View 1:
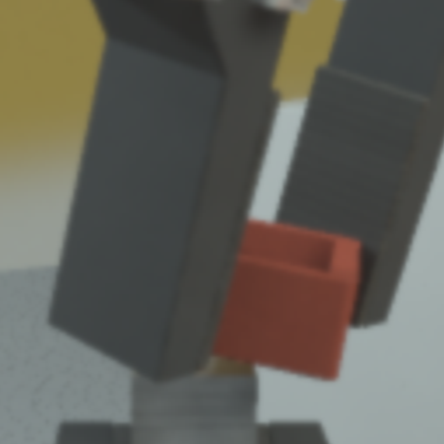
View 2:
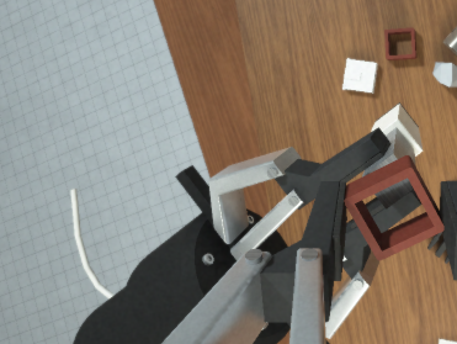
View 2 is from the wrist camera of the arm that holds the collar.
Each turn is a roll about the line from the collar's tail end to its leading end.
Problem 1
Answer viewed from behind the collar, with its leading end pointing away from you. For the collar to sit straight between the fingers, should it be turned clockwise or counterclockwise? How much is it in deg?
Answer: 27° clockwise

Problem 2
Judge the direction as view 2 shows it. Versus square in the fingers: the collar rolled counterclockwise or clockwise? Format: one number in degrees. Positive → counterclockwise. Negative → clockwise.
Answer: 27
